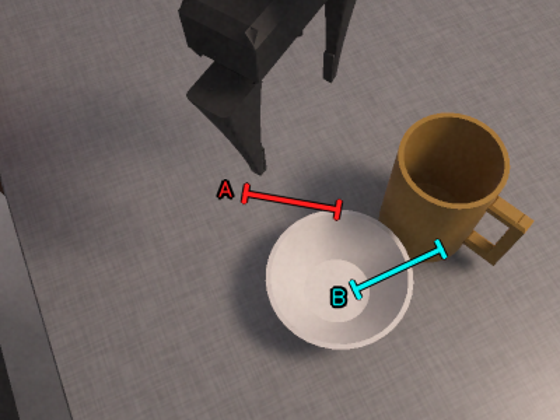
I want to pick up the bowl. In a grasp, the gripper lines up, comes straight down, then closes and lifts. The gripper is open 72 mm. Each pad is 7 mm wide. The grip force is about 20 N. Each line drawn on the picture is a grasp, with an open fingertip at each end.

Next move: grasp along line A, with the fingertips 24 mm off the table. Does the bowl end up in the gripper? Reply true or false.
false
